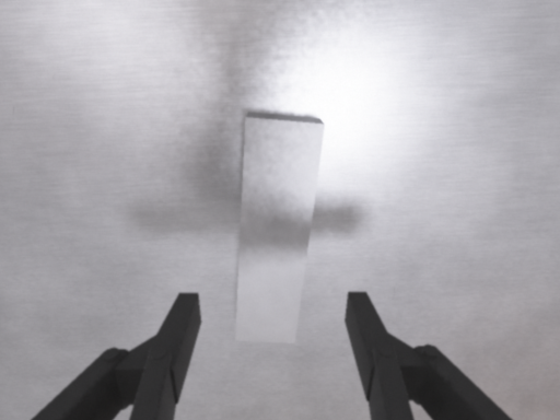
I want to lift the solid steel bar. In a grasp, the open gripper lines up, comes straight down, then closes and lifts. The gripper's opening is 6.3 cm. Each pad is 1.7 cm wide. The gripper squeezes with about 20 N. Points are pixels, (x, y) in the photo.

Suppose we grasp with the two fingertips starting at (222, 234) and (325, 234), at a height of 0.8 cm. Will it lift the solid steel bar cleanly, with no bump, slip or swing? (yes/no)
yes
